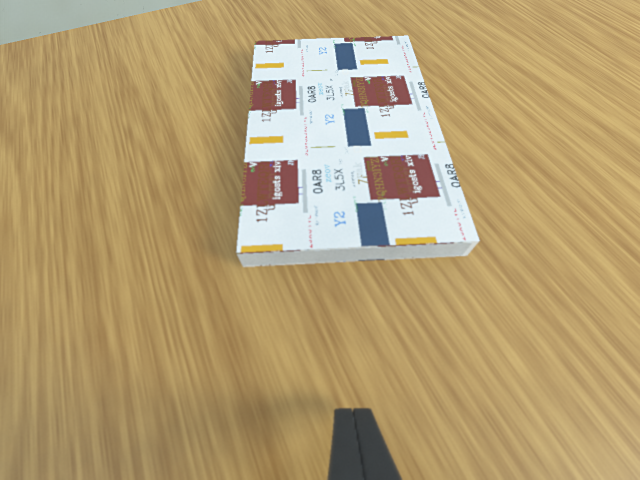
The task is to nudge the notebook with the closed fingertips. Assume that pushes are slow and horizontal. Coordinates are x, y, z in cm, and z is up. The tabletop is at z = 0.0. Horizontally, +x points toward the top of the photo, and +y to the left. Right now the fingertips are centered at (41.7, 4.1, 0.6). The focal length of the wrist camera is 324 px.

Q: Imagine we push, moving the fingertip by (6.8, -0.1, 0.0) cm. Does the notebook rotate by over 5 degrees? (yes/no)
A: no
